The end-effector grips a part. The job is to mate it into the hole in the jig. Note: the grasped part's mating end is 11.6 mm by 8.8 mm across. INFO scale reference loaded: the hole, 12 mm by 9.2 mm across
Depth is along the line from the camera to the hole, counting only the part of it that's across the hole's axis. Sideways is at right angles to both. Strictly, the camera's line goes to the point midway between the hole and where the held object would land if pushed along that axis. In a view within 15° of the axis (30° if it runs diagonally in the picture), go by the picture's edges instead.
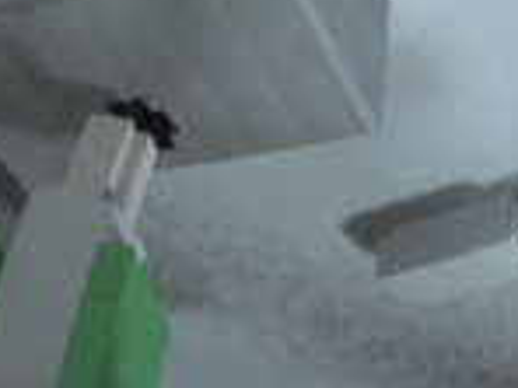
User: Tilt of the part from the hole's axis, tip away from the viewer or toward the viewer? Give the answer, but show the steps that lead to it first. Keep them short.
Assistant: If it were straight, the part would be seen about 52° from end-on
It's seen about 62° from end-on
Its rear end leans 62 - 52 = 10° away from the viewer, so its tip points toward the viewer
=> Toward

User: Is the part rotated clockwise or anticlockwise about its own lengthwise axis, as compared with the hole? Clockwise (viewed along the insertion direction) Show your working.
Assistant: Across its tip, its midline runs from [95, 133] to [147, 141]
Matched to the hole, that would run from [99, 138] to [143, 136]
So it's rolled about 18° clockwise
=> Clockwise

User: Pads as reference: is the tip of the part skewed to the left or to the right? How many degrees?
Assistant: Right, 5°
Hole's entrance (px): [141, 126]
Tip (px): [121, 137]
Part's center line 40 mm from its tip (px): [40, 377]
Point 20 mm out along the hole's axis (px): [109, 228]
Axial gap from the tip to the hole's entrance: 3.3 mm
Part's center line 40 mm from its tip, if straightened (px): [48, 365]
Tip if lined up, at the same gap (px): [136, 142]
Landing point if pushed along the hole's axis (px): [126, 121]
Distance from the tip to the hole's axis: 2.5 mm
